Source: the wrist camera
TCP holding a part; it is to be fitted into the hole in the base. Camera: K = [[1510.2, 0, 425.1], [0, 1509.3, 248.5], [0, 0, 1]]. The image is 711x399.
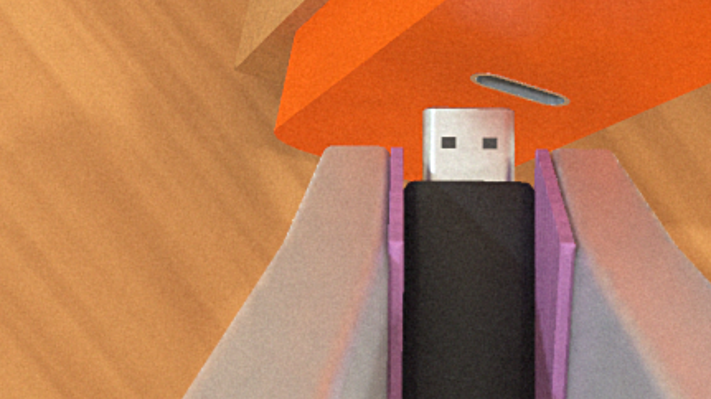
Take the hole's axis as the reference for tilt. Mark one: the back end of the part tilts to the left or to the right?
right
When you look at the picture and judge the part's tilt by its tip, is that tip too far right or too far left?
The tip is too far left.
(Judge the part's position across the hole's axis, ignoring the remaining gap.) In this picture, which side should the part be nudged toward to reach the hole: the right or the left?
It should be nudged toward the right.
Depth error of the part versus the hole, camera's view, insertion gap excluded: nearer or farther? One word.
nearer
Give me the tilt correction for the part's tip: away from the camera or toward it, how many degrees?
Away from the camera, 3°
